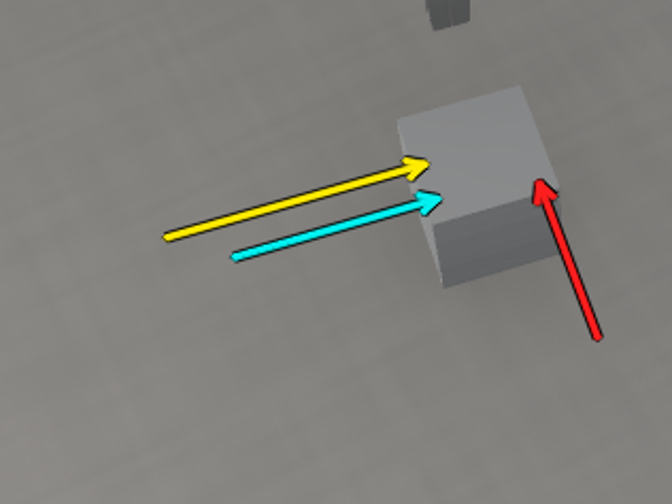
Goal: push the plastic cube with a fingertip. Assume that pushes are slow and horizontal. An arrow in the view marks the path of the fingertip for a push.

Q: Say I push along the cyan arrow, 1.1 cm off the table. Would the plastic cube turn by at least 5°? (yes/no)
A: no
